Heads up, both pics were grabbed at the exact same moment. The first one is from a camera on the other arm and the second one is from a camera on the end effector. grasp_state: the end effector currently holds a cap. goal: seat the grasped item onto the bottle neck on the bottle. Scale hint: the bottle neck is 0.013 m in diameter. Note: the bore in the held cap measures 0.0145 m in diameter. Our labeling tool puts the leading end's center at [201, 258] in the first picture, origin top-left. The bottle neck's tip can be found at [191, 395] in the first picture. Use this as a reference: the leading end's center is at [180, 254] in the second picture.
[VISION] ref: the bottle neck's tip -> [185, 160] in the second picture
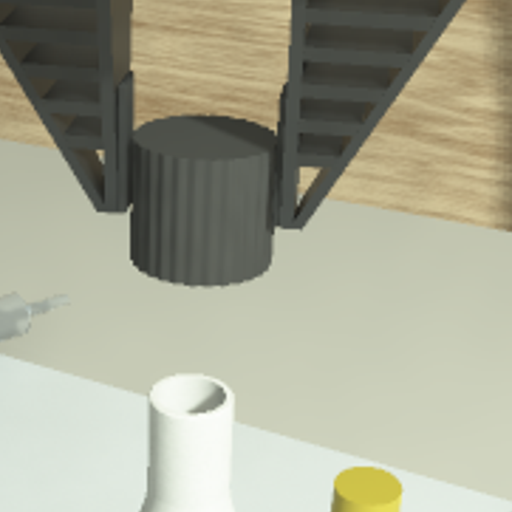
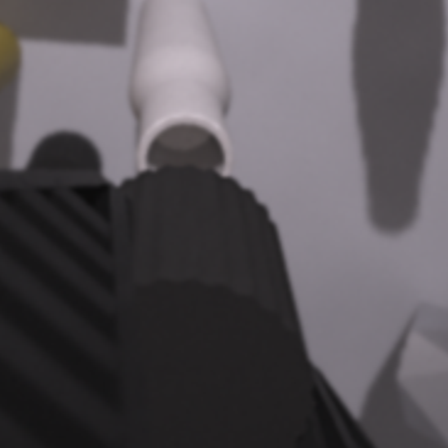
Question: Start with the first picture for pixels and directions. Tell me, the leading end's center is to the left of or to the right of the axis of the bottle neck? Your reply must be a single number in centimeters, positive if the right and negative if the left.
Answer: 0.08
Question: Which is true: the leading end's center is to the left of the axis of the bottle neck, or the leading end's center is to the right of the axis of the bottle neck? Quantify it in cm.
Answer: Right, 0.08 cm
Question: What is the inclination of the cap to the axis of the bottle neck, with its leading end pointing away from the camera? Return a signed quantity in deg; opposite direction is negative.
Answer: -2.7
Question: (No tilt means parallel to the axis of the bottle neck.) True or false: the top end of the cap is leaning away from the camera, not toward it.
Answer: True
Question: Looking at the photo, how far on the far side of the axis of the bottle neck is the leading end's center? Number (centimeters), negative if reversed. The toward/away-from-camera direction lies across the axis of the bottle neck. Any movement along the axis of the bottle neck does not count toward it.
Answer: 0.10
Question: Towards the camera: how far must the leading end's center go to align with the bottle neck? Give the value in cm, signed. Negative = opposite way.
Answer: 0.10
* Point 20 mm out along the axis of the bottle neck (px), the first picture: [194, 276]
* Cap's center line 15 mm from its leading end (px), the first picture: [204, 158]
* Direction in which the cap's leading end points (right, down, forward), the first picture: [-0.02, 0.88, 0.48]
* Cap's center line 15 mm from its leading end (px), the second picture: [180, 363]
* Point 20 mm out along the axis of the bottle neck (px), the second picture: [192, 239]
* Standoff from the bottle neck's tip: 2.25 cm
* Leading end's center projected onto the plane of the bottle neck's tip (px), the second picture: [176, 162]
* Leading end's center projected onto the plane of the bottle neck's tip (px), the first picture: [196, 391]
